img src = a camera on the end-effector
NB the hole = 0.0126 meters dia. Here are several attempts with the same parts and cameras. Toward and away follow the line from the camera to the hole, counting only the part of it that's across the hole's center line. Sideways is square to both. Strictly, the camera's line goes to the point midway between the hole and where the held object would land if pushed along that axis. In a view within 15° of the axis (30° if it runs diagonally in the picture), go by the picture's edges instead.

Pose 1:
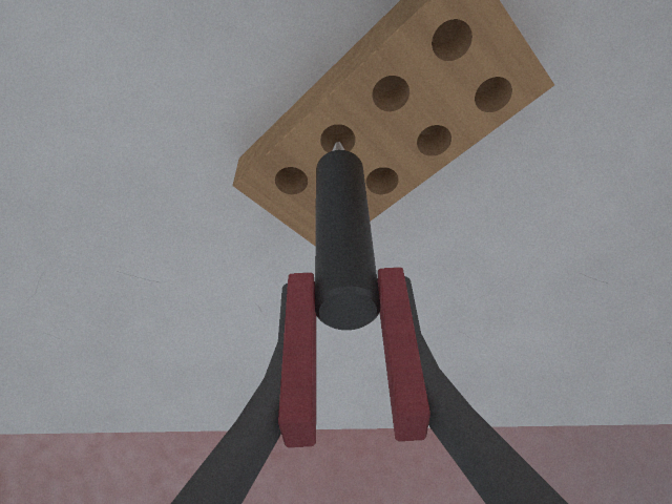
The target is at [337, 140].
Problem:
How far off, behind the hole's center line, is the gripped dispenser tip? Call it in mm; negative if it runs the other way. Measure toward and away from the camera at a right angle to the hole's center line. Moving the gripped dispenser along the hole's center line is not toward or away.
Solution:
0

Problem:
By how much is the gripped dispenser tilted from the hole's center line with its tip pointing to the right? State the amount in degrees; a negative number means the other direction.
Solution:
0.0
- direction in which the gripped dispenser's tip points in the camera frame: [-0.04, -0.68, 0.74]
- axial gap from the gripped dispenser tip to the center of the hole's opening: 3 mm

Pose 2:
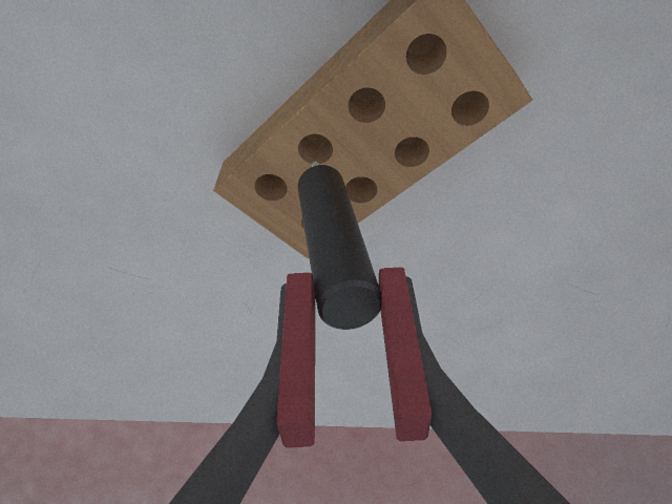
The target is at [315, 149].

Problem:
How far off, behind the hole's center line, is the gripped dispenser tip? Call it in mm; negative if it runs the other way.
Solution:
4

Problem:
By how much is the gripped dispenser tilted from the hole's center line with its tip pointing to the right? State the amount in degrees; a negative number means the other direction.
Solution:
-8.4
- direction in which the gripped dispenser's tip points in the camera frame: [-0.15, -0.59, 0.80]
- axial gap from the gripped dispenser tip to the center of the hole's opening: 3 mm

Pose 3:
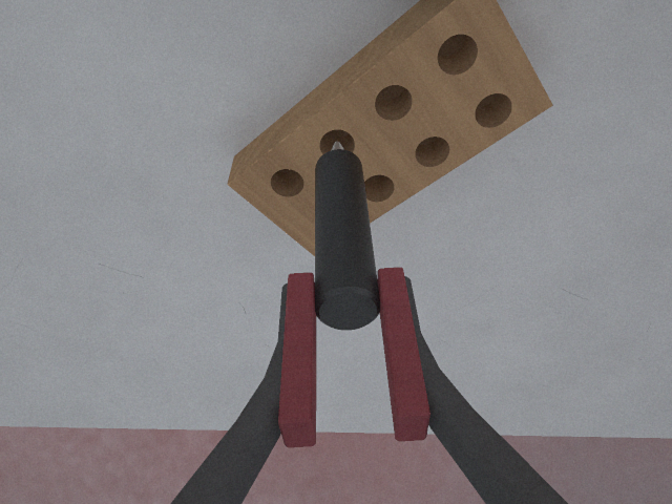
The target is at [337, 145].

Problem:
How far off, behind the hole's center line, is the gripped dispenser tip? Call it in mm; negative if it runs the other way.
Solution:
-2

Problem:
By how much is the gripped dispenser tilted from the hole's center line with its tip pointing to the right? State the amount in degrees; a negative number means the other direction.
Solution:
-0.2
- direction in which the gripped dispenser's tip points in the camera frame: [-0.04, -0.68, 0.73]
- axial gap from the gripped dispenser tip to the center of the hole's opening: 1 mm

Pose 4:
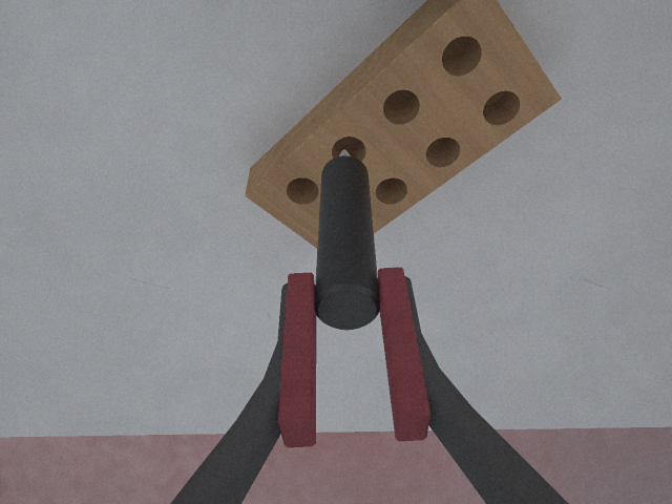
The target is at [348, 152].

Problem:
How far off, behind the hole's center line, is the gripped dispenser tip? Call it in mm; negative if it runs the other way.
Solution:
-2

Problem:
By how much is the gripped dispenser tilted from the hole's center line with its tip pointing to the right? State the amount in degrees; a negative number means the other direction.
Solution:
1.6
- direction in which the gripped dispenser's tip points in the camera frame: [-0.01, -0.64, 0.77]
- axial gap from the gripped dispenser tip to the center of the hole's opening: 3 mm

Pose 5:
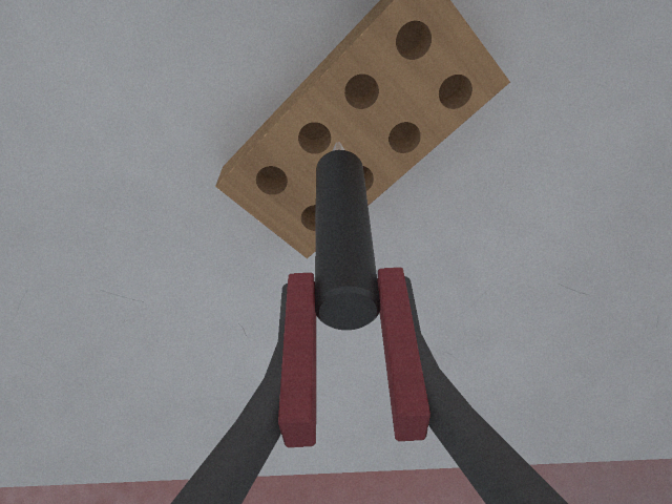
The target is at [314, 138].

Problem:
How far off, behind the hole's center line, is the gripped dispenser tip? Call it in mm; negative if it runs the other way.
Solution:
-2

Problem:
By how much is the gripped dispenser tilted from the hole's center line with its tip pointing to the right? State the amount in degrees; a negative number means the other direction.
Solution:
2.4
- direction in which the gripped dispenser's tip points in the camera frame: [-0.04, -0.68, 0.74]
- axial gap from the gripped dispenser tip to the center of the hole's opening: 15 mm

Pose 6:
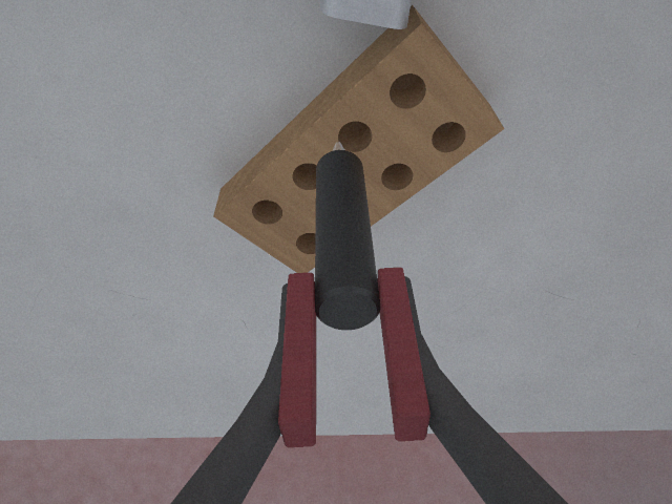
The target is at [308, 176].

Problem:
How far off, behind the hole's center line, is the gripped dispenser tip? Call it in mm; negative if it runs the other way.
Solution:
-19

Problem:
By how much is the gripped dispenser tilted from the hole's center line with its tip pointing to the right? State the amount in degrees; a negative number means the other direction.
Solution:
0.0
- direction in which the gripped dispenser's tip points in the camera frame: [-0.04, -0.68, 0.74]
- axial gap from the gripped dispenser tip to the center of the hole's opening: 7 mm

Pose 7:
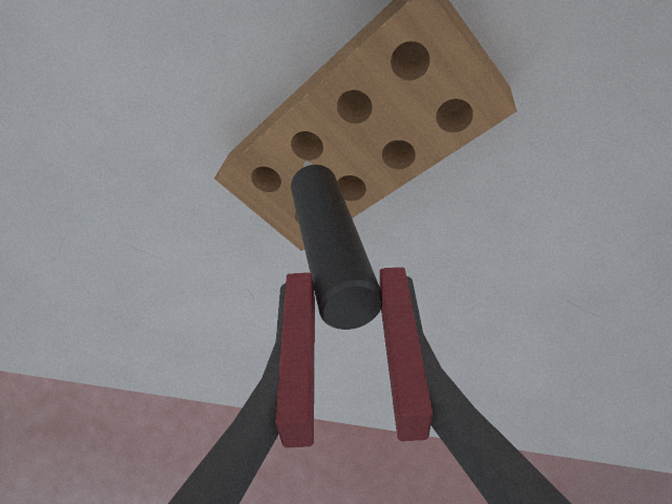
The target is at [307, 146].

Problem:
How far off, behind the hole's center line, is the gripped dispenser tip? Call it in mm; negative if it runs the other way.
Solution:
-1

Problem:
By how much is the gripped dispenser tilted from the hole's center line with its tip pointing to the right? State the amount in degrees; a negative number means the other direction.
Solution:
-15.8
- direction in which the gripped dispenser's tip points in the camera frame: [-0.20, -0.59, 0.79]
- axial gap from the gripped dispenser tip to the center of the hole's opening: 12 mm
